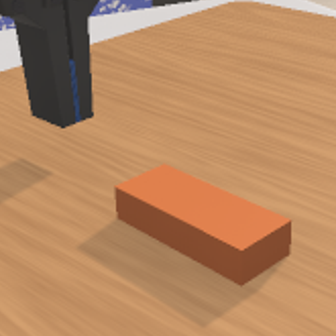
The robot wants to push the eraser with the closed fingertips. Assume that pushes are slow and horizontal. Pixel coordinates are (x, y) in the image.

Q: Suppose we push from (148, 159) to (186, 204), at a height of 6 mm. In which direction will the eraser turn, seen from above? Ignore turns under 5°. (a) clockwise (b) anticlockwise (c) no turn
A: c
